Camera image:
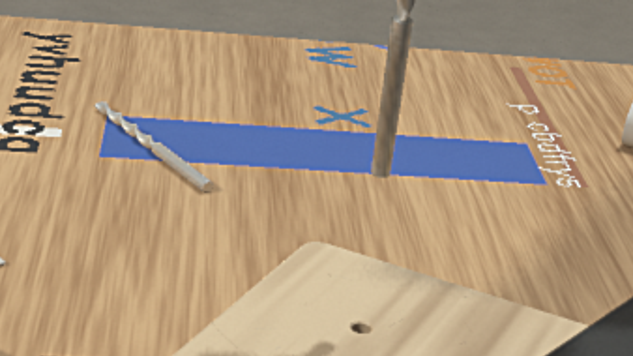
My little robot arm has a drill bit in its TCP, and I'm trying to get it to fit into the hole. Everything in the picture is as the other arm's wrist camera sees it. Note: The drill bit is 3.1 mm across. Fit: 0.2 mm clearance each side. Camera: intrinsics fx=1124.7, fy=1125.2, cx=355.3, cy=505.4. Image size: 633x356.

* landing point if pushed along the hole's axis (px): (361, 324)
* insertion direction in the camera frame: [-0.10, 0.76, 0.64]
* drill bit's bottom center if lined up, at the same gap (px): (380, 176)
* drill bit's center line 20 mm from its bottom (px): (398, 46)
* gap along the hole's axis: 27 mm
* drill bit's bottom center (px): (380, 174)

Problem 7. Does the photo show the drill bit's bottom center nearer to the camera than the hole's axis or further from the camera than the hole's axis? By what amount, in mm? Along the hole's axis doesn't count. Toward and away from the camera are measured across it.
further, 1 mm
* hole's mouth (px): (361, 327)
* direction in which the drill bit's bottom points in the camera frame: [-0.12, 0.73, 0.68]
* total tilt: 3 degrees
